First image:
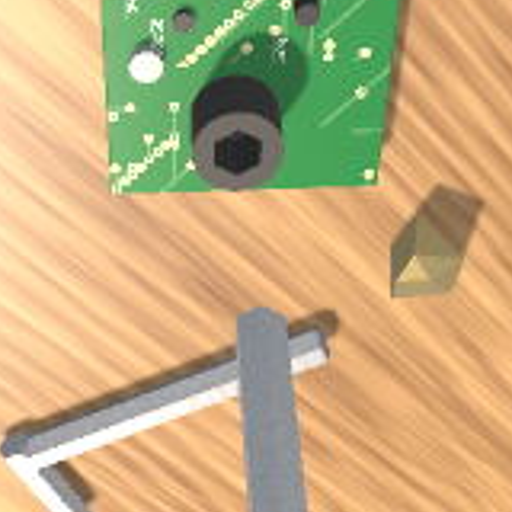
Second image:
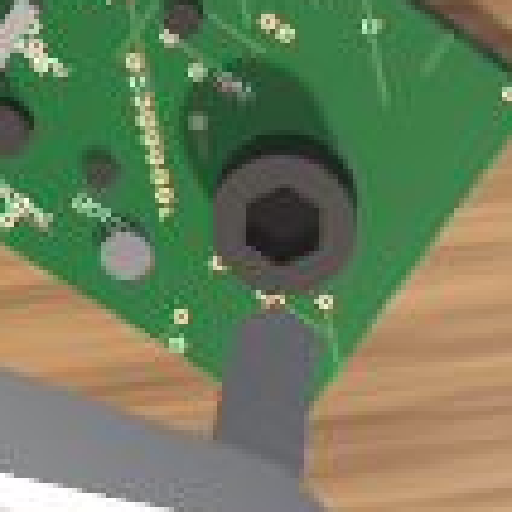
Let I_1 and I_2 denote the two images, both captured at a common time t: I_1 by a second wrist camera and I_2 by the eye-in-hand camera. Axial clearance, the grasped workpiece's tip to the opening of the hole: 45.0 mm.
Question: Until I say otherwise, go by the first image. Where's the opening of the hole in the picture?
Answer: (238, 153)

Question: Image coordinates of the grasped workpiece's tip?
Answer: (259, 324)

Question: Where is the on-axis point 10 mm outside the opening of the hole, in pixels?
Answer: (241, 187)

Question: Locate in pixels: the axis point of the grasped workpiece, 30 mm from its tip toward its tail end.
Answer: (273, 464)

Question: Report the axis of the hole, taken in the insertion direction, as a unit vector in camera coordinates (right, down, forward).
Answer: [-0.01, -0.78, 0.62]

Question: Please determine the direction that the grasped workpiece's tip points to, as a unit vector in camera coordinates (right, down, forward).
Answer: [-0.01, -0.78, 0.62]

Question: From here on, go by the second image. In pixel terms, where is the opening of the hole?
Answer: (283, 226)

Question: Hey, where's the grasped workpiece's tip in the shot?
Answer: (272, 343)

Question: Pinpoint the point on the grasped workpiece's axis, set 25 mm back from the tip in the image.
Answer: (260, 433)

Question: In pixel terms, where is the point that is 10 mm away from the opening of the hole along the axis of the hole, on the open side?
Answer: (279, 250)

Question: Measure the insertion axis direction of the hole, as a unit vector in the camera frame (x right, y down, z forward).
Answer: [-0.15, -0.37, 0.92]

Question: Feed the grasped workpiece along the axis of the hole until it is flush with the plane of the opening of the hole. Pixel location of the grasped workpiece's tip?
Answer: (288, 220)

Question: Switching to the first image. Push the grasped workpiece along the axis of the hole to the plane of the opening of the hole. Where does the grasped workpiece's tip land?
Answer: (243, 153)
